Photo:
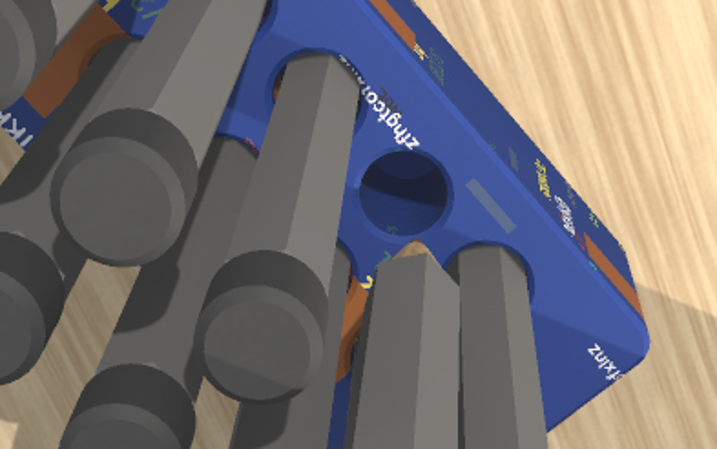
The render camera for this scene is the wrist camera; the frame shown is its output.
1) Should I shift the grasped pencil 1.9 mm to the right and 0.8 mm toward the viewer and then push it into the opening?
No. That move goes the wrong way. Shift the grasped pencil 1.9 mm to the left and 0.8 mm toward the viewer. Then slide it straight in.
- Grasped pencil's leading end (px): [416, 242]
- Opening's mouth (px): [403, 196]
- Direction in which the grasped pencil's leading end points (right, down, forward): [0.02, -0.47, 0.88]
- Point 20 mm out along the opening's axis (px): [400, 248]

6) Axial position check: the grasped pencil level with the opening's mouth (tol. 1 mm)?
No
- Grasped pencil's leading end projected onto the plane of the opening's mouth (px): [417, 202]
